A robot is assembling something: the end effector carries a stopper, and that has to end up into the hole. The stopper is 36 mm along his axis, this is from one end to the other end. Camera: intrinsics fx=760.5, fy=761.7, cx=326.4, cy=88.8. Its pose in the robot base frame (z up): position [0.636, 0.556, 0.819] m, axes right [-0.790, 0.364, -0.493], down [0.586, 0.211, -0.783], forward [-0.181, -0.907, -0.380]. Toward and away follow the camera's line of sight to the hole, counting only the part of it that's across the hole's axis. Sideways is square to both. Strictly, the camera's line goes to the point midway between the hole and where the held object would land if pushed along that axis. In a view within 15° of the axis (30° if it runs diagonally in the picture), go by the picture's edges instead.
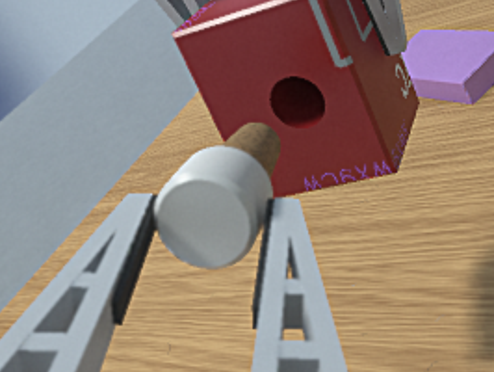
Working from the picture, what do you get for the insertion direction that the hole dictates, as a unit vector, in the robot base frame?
[-0.60, -0.79, -0.12]
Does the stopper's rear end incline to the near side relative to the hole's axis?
Yes
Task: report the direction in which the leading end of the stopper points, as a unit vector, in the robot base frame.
[-0.45, -0.86, -0.22]
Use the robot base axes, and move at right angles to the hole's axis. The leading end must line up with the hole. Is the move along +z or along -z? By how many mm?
1.3 mm -z
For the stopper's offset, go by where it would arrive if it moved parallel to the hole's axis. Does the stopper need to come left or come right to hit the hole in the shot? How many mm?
Right, 2.2 mm
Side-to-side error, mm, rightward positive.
-2.2 mm
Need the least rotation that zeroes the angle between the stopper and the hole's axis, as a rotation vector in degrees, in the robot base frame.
[-4, 5, -9]
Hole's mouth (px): [297, 102]
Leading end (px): [257, 145]
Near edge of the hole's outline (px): [311, 81]
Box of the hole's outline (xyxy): [269, 76, 325, 128]
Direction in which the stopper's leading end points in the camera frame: [0.15, -0.28, 0.95]
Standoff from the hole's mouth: 20.5 mm
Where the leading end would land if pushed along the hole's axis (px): [286, 101]
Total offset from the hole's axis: 2.5 mm
